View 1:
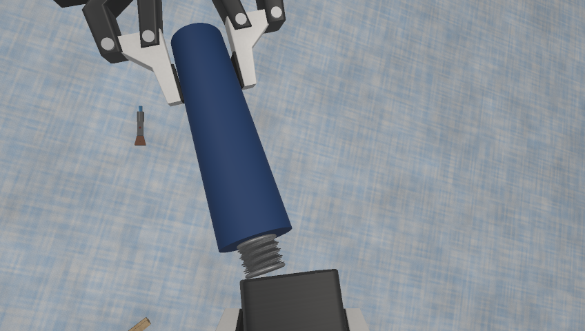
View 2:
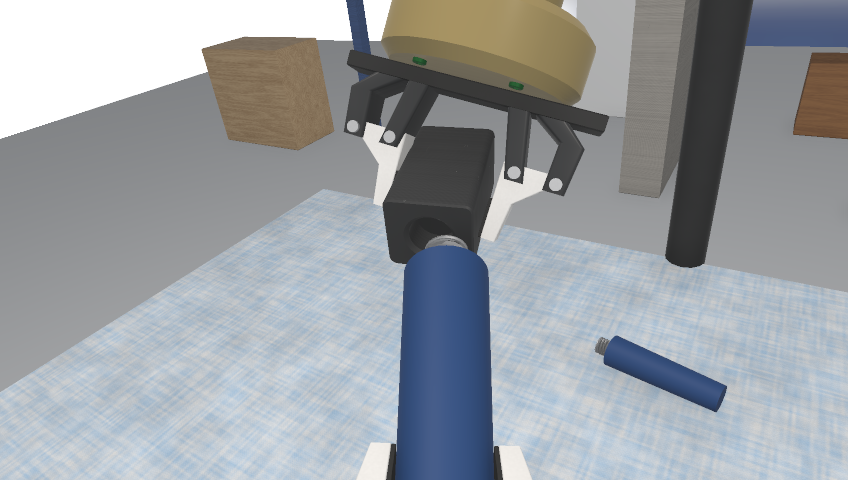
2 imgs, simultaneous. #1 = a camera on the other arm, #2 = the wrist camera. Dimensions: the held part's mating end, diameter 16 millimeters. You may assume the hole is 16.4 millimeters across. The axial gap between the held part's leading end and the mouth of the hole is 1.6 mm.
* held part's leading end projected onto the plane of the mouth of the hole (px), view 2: [447, 247]
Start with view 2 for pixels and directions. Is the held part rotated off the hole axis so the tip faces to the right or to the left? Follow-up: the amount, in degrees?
12° left
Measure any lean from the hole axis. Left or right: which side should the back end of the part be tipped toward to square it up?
Left
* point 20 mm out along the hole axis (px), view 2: [416, 276]
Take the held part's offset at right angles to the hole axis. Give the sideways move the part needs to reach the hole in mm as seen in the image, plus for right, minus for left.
-6.8 mm
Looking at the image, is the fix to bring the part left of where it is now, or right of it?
The fix is to bring it left.
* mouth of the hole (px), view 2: [430, 238]
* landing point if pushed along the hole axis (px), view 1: [266, 277]
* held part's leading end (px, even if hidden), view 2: [446, 250]
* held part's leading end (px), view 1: [265, 272]
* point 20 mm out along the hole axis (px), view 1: [278, 219]
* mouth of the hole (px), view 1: [284, 274]
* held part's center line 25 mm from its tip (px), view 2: [445, 304]
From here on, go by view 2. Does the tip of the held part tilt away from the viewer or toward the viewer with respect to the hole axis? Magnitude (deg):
1° toward
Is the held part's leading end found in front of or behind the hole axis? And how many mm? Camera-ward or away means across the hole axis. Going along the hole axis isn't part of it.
1.4 mm behind
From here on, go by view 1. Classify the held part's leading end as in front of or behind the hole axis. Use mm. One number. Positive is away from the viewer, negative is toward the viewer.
2.5
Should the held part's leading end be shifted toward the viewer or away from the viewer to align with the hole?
toward
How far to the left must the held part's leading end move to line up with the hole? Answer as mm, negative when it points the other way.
-6.5
